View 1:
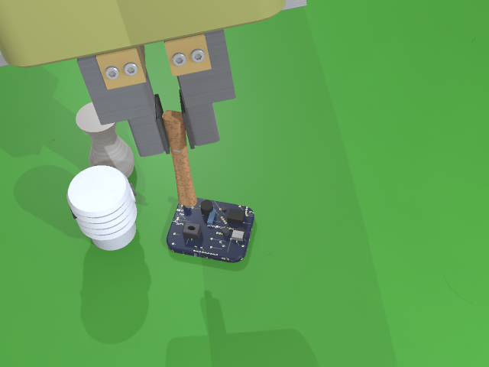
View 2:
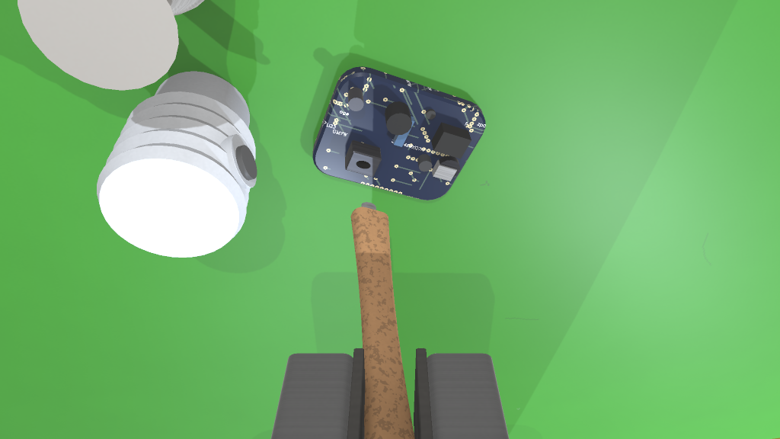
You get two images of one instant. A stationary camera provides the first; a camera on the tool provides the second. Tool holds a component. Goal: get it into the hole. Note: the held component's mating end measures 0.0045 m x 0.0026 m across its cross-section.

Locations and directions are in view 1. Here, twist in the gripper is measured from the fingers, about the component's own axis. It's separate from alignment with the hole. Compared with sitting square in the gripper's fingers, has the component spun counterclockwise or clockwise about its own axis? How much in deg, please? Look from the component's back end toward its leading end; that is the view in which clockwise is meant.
clockwise, 24°
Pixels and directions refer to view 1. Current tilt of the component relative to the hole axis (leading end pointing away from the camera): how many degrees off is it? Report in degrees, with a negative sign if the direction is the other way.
0
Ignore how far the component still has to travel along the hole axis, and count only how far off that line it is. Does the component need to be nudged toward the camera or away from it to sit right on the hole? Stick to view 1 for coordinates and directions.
Toward it
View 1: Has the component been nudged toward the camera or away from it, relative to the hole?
Away from it
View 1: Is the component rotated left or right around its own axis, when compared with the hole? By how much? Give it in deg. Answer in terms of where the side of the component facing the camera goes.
left, 2°
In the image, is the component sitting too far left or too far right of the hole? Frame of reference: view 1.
Right
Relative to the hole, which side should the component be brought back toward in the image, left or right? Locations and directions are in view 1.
Left
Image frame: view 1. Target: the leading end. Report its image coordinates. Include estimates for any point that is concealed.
[188, 206]
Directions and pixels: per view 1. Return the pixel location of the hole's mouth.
[191, 228]
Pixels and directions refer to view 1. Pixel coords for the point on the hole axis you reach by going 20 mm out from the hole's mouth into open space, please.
[188, 209]
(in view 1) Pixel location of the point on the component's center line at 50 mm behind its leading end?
[179, 150]
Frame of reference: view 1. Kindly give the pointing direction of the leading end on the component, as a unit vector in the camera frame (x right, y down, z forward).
[0.02, 0.59, 0.80]
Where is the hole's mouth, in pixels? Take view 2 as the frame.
[363, 164]
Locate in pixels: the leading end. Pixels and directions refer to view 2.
[368, 205]
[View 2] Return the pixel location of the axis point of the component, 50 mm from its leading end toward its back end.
[382, 356]
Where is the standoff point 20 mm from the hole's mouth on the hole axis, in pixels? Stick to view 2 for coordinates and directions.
[366, 206]
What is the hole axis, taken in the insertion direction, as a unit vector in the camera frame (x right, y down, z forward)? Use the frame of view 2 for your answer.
[-0.08, -0.68, 0.73]
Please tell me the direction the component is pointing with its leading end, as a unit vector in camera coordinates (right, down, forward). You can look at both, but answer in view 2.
[-0.09, -0.68, 0.73]
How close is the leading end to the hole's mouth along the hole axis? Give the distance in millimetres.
21.3 mm
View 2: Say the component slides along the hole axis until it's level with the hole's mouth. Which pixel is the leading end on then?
[365, 161]
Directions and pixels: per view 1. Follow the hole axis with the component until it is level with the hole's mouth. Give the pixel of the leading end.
[192, 226]
